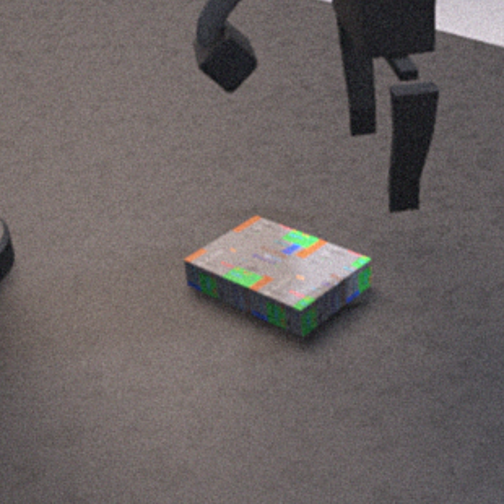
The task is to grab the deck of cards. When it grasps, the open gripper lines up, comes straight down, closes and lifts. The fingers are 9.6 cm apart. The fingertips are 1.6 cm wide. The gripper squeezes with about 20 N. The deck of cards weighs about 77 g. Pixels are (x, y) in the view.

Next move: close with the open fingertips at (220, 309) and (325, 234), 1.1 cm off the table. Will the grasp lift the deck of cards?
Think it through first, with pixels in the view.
Way in: clear.
The fingers overlap it by 0.7 cm from their tips.
Width at the pads: 6.2 cm
Once gripped, the pads press on it head-on.
Weight: about 77 g
Center of mass: (277, 272), 0.1 cm horizontally from the middle of where it's gripped
The pads can hold that.
Answer: Yes
